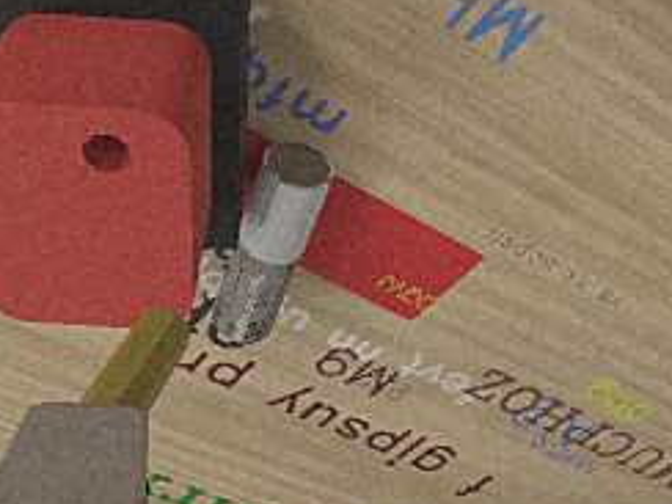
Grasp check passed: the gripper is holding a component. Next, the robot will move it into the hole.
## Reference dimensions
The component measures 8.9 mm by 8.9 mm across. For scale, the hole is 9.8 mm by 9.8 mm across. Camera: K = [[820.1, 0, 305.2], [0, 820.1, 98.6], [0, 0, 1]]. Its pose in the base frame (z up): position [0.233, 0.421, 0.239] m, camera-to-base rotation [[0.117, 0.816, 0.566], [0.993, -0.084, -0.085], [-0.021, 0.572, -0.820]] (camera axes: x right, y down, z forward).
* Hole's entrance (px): (106, 154)
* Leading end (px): (165, 330)
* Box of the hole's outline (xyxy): [82, 134, 131, 172]
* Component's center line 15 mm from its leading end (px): (126, 388)
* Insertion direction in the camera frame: [0.02, -0.57, 0.82]
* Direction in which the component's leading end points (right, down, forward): [0.24, -0.35, 0.91]
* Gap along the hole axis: 39.3 mm
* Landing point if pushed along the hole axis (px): (195, 180)

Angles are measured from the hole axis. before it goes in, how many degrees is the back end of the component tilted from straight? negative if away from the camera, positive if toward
+9°

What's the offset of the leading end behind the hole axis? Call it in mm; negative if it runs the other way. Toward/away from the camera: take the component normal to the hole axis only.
+1.0

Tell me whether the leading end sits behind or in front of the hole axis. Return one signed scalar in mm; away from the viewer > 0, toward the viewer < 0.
+1.0

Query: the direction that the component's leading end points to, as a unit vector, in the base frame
[0.26, 0.19, -0.95]

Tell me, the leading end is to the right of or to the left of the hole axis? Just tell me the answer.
Right

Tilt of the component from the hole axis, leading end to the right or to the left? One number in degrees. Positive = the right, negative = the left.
+16

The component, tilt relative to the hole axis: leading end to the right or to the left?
Right

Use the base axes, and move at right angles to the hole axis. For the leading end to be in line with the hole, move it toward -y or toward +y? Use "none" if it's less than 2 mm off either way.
-y

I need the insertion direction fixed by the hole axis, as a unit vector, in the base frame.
[0.00, 0.00, -1.00]
